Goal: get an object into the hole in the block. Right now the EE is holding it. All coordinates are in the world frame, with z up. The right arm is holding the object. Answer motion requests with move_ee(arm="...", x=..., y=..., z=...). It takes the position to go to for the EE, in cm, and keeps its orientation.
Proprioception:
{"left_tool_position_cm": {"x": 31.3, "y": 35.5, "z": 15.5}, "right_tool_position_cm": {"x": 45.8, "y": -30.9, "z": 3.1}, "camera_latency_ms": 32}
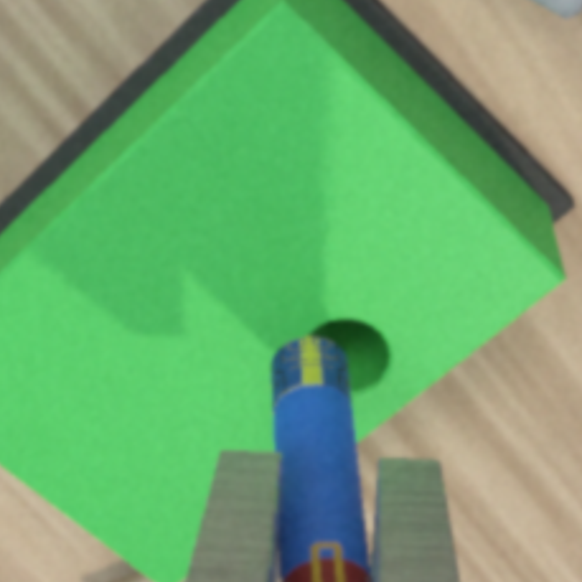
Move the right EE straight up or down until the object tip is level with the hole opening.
move_ee(arm="right", x=45.8, y=-30.9, z=2.5)
